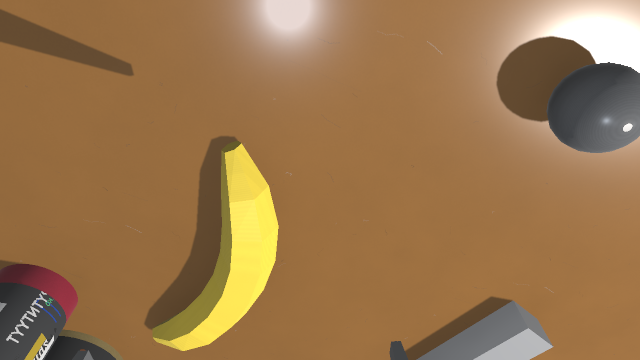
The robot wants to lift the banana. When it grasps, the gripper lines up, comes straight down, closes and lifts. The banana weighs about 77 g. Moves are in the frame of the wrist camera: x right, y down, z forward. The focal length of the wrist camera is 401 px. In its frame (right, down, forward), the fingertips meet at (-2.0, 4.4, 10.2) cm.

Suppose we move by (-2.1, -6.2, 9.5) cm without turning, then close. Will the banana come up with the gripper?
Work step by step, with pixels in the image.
Open fingertips: (159, 145) and (314, 141)
Their height above the table: 0.5 cm
Way in: clear.
The fingers overlap it by 0.5 cm from their tips.
They meet a corner or a slope.
That's too steep for friction to hold.
Answer: No

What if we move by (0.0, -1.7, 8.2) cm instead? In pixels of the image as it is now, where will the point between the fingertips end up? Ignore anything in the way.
(276, 238)

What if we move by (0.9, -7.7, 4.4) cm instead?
(289, 87)

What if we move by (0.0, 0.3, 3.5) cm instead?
(261, 317)

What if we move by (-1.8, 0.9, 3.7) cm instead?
(210, 333)

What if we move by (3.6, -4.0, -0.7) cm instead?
(387, 197)
